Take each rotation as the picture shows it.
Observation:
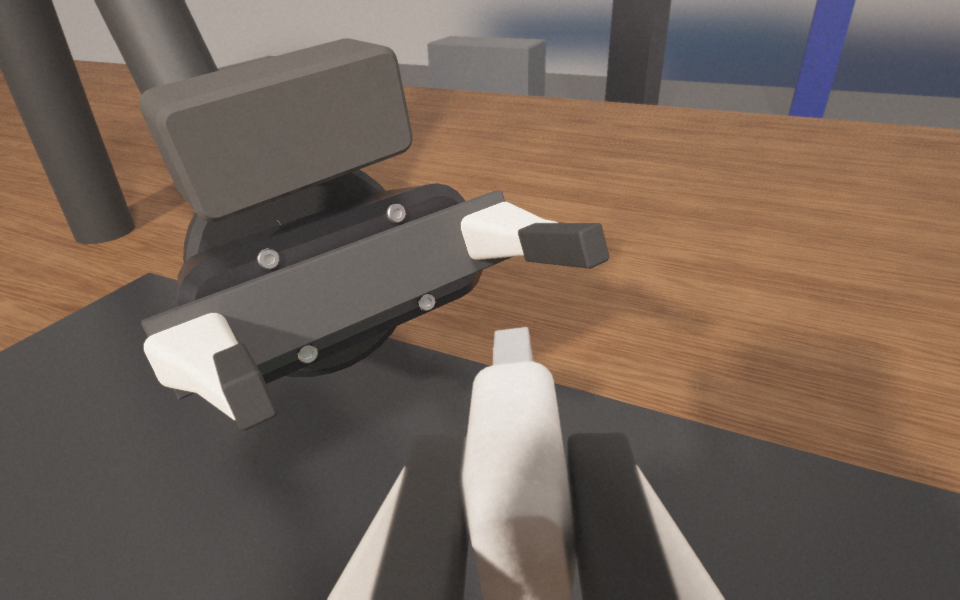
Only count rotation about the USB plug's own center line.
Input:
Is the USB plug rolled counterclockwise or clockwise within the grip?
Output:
Counterclockwise
